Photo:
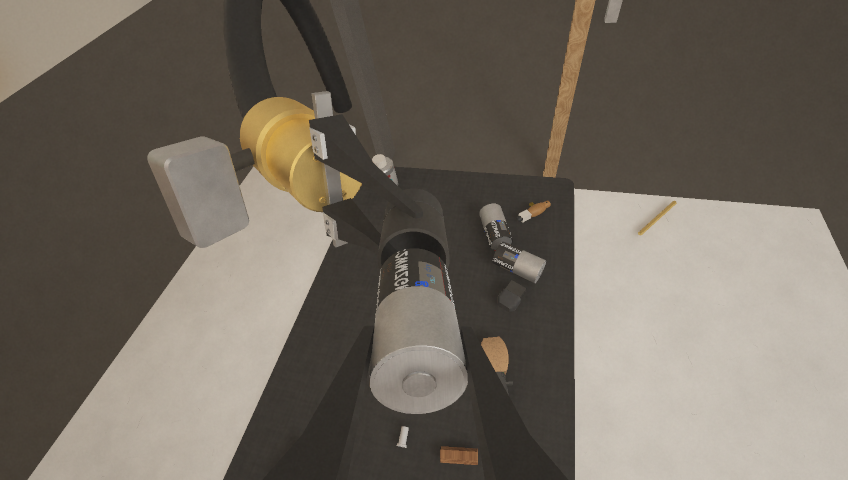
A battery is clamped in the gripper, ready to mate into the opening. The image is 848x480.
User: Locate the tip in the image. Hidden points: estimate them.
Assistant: [413, 277]
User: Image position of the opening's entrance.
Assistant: [413, 260]
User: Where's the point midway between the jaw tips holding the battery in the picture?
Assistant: [417, 330]
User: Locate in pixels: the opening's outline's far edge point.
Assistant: [413, 287]
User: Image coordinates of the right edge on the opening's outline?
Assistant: [446, 260]
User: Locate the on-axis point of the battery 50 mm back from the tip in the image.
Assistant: [417, 357]
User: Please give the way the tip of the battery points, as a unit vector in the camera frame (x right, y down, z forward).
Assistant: [-0.05, -0.48, 0.87]
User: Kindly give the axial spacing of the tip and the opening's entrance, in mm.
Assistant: 18.9 mm
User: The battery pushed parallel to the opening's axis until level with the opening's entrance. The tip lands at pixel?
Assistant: [414, 257]
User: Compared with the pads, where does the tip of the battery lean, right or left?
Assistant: left
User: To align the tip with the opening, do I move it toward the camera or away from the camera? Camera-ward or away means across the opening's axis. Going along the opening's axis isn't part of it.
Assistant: away
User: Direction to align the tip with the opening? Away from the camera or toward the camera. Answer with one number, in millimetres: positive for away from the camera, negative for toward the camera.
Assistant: 2.1
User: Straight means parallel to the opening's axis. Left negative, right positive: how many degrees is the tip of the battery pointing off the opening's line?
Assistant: -2°
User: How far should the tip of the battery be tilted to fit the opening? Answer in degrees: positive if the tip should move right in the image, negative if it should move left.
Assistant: +2°
